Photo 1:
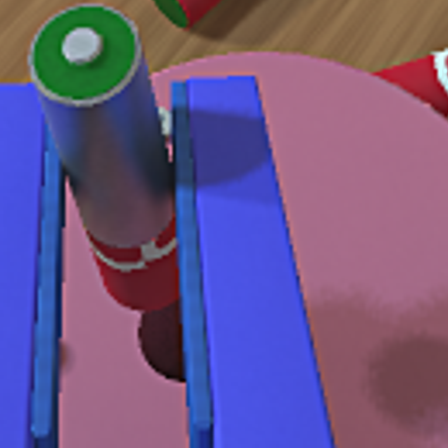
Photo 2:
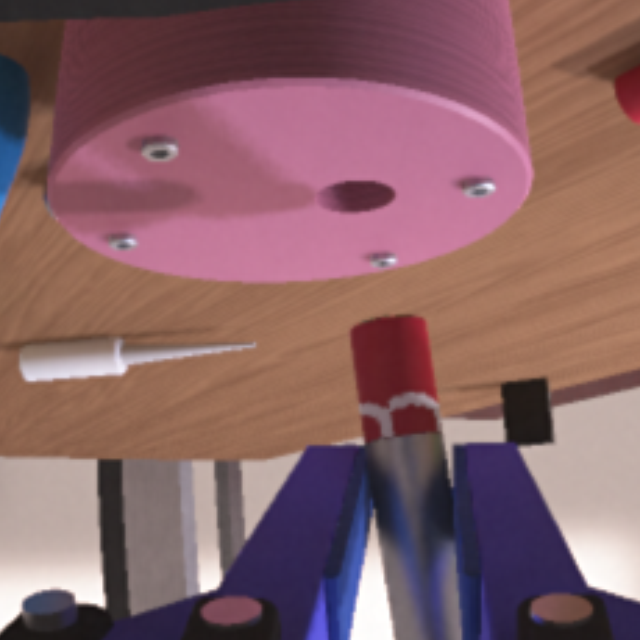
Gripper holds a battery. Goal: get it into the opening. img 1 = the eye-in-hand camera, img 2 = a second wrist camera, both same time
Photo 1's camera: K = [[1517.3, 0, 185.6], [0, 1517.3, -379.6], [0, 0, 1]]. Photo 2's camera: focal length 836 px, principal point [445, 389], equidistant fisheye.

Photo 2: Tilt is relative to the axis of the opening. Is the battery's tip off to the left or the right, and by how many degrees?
The left, 4°

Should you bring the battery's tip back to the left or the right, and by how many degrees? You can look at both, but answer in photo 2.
The right, 4°

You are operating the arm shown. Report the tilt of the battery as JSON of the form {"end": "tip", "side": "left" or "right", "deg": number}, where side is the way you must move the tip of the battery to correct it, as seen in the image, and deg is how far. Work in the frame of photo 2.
{"end": "tip", "side": "right", "deg": 4}

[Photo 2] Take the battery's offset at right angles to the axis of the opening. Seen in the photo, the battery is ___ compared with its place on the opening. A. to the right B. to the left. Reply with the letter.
A
